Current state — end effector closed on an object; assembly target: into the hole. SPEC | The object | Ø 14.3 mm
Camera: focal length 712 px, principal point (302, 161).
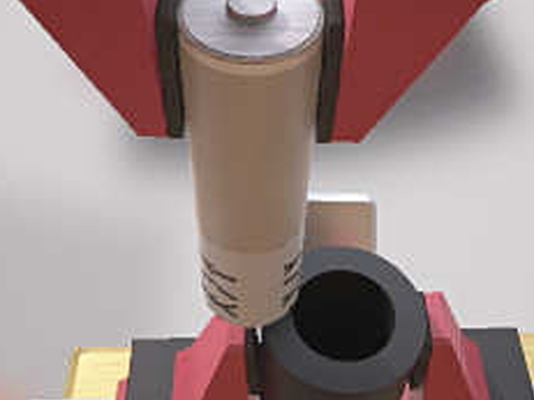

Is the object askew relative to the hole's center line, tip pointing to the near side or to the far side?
far side
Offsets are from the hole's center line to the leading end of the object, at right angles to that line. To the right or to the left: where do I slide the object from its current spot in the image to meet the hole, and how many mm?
To the right, 14.2 mm
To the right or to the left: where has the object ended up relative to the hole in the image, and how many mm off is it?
To the left, 14.2 mm
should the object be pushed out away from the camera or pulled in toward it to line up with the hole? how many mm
pulled in toward the camera, 2.5 mm
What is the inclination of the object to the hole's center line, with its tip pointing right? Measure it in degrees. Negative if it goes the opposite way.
0.5
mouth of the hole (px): (343, 313)
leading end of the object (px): (250, 284)
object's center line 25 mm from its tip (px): (250, 178)
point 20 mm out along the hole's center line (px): (361, 232)
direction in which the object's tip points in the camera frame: [-0.06, 0.65, 0.76]
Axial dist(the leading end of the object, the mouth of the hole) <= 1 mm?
yes
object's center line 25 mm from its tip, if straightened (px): (253, 174)
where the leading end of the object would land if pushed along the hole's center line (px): (250, 287)
